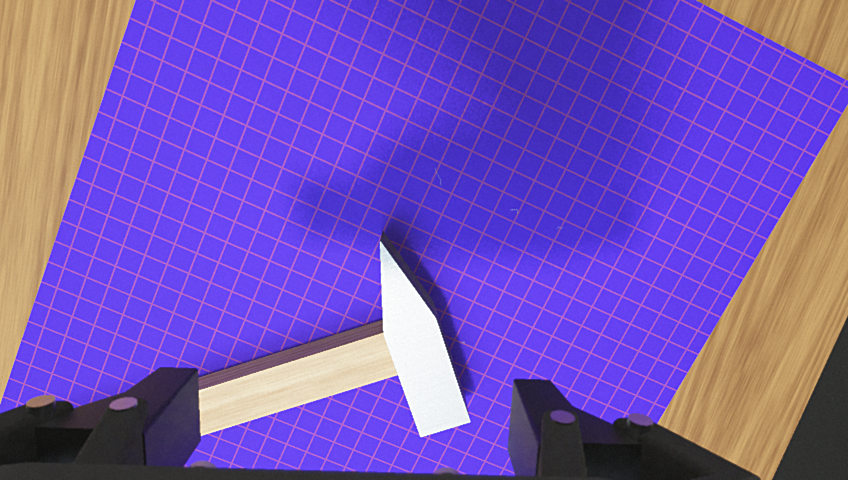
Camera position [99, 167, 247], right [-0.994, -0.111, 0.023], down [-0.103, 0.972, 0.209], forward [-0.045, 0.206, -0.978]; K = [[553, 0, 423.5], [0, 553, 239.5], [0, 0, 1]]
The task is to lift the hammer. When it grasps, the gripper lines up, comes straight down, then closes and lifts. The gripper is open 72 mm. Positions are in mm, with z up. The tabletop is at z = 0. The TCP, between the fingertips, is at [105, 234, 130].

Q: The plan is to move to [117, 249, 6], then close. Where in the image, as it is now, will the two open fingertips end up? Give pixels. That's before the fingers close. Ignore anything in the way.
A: [273, 296] and [431, 302]

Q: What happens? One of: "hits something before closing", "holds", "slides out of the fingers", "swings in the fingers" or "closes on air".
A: hits something before closing
